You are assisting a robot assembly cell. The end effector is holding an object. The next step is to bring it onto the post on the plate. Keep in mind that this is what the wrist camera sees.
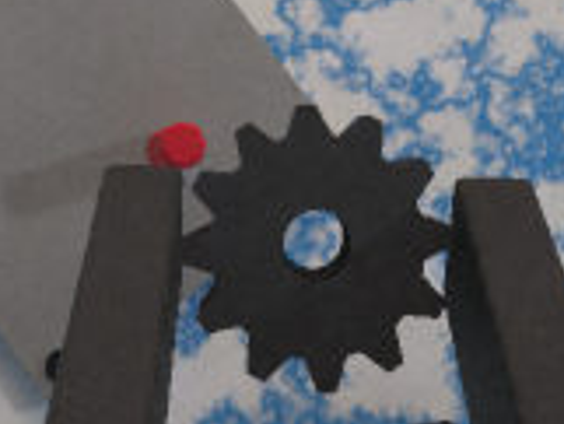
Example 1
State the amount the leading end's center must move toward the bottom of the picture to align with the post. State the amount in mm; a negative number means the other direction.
-13.4
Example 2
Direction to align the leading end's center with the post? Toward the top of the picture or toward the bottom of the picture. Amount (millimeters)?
13.4 mm up
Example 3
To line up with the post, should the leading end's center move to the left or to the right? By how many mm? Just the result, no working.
12.4 mm left
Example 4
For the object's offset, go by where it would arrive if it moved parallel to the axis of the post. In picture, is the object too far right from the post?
Yes
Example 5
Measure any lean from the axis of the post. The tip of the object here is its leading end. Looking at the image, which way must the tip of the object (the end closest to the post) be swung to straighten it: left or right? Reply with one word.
left
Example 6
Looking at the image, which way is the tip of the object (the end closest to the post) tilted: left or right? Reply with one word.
right
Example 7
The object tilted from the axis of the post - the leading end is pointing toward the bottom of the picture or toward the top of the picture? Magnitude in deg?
2.6 degrees up
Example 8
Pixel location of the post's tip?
[183, 145]
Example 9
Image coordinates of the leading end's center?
[311, 235]
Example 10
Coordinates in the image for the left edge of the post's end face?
[166, 145]
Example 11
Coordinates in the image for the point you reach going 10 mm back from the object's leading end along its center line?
[315, 242]
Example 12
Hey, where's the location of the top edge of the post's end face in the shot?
[184, 126]
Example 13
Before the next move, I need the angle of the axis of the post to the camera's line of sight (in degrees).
7.7
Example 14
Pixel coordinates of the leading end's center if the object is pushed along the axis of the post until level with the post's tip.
[253, 225]
